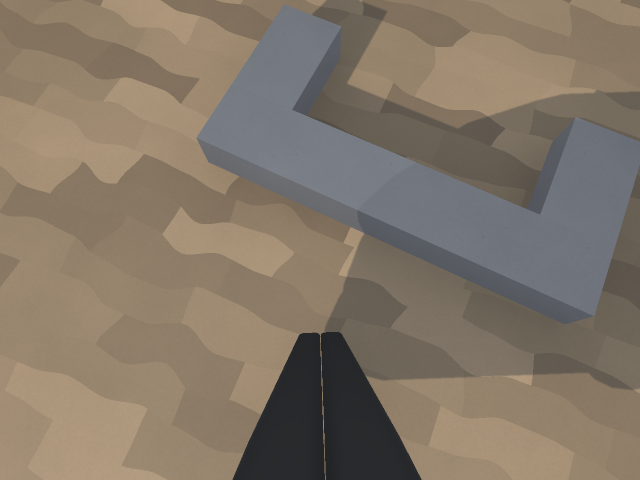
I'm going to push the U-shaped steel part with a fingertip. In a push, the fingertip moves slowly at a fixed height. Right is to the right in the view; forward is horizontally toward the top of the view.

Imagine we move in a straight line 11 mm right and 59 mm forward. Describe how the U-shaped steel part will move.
It slides, and turns clockwise by about 15° (seen from above).

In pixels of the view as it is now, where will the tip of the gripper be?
(354, 159)

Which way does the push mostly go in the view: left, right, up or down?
up

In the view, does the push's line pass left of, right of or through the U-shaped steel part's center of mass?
Left of it
